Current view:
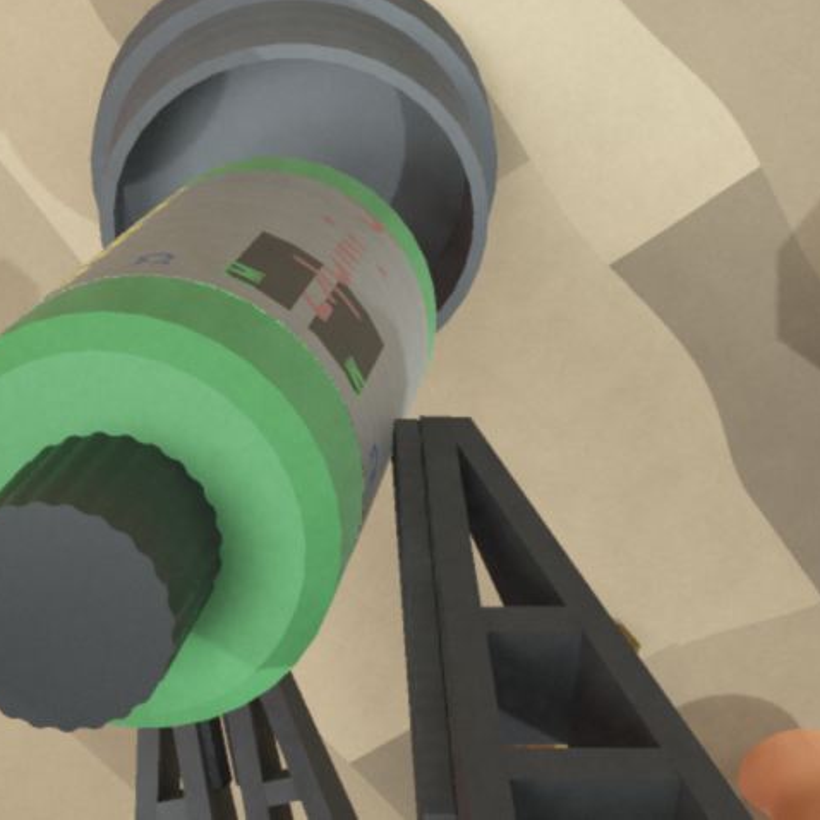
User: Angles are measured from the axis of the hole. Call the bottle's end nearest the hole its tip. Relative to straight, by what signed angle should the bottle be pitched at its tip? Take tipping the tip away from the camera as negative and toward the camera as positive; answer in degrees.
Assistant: +15°

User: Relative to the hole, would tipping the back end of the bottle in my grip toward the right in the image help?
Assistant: Yes

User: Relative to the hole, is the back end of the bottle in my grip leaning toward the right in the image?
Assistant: No

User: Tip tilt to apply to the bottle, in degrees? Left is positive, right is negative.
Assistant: +11°

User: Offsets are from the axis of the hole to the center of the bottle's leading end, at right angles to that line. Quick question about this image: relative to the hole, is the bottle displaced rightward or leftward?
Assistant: It's displaced leftward.

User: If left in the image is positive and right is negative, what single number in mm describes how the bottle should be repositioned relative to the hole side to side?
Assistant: -1 mm
